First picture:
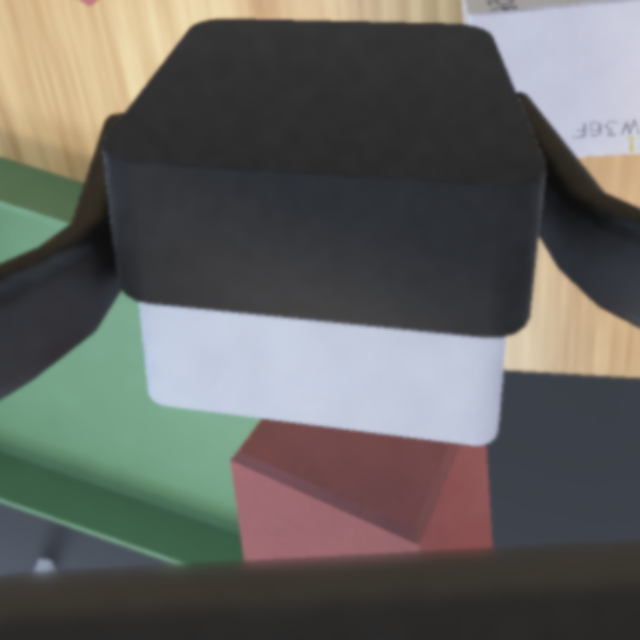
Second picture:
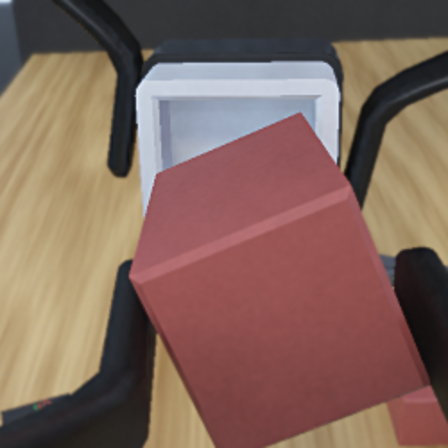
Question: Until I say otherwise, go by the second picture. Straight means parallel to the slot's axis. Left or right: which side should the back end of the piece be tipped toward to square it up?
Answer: Left
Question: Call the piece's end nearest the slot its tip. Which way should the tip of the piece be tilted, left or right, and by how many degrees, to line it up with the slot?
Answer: Right, 5 degrees
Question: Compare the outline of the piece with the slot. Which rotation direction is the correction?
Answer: Clockwise
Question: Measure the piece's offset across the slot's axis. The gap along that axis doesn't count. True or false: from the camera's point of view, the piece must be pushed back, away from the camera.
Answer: True
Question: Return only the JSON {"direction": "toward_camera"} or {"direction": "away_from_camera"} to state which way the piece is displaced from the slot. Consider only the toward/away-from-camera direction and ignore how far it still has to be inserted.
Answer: {"direction": "toward_camera"}
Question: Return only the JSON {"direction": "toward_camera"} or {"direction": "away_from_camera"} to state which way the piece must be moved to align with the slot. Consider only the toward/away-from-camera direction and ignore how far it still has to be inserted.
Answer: {"direction": "away_from_camera"}
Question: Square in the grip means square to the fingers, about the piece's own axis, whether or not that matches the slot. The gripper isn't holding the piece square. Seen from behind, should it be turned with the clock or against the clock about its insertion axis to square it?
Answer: It should be turned with the clock.
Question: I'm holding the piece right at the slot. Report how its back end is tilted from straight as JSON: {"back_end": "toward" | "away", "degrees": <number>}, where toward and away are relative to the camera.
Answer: {"back_end": "toward", "degrees": 6}
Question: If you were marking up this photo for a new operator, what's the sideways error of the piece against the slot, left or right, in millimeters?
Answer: Right, 3 mm
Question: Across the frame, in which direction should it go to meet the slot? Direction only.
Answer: left
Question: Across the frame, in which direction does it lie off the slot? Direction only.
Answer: right
